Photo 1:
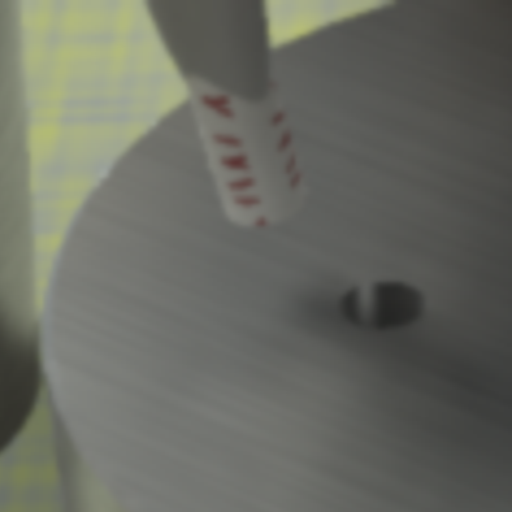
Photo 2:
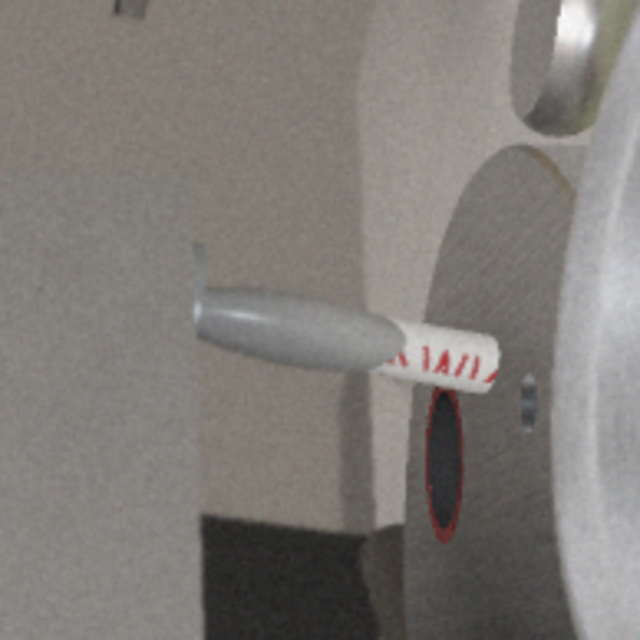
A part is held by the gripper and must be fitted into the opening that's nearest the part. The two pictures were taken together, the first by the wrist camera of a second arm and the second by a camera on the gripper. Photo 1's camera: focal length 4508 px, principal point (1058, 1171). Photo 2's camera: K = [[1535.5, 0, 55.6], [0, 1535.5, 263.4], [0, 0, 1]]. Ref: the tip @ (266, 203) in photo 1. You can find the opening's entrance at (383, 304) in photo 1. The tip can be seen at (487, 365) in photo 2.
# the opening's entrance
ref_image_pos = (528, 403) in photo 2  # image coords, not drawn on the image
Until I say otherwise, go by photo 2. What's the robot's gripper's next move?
Swing the part's back end 8° down in the image and 6° farther from the camera, pivoting on its tip. Shift the part 3.2 mm down in the image and 6.7 mm farther from the camera. Then slide it straight in.
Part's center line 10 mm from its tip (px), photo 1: (223, 62)
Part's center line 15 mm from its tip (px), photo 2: (318, 333)
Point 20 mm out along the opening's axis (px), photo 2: (305, 396)
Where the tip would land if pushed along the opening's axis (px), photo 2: (551, 367)
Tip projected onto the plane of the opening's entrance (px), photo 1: (273, 279)

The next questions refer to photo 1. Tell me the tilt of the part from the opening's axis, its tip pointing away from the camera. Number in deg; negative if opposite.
0

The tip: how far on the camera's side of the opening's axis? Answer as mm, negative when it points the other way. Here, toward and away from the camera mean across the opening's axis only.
-3.5

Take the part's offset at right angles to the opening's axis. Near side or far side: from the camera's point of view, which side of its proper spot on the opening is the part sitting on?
Far side

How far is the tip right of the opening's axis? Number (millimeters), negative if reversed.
-6.6

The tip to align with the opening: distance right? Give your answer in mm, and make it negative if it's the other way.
6.6
